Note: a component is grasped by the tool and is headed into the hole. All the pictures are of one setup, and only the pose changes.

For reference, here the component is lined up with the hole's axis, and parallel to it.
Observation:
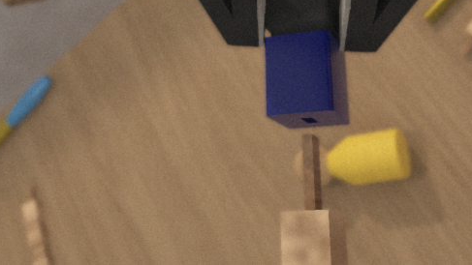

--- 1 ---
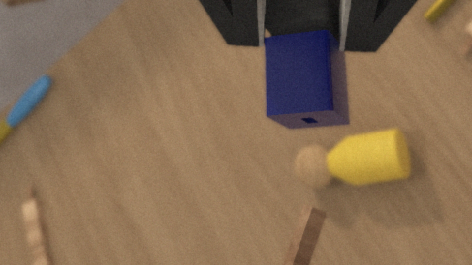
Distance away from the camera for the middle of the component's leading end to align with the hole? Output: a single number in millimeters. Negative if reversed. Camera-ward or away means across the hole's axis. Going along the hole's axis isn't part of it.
-1.2
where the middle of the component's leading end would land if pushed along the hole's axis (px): [311, 121]
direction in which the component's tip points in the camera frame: [0.35, -0.89, 0.27]

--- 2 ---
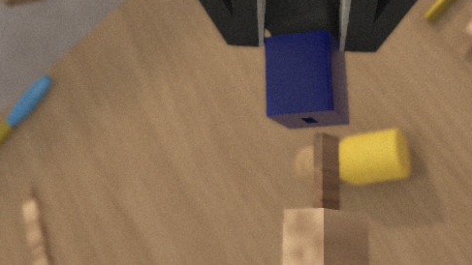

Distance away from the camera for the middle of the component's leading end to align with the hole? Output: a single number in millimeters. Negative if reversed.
1.0
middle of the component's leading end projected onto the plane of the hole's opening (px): [325, 118]
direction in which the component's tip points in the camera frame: [0.03, -0.93, 0.38]

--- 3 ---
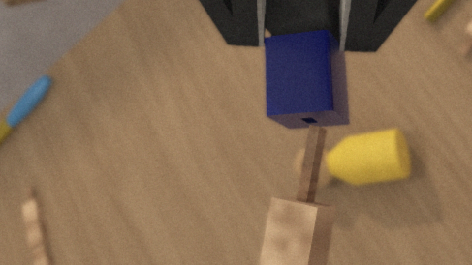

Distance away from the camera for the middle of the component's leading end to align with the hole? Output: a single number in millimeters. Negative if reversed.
0.8
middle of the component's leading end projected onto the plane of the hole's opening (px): [318, 119]
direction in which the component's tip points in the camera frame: [0.19, -0.96, 0.20]

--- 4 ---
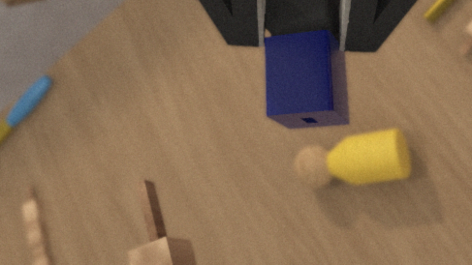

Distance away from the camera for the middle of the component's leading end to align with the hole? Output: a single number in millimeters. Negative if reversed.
-19.6
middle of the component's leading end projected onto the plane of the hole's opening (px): [146, 142]
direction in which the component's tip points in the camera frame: [-0.32, -0.85, 0.43]
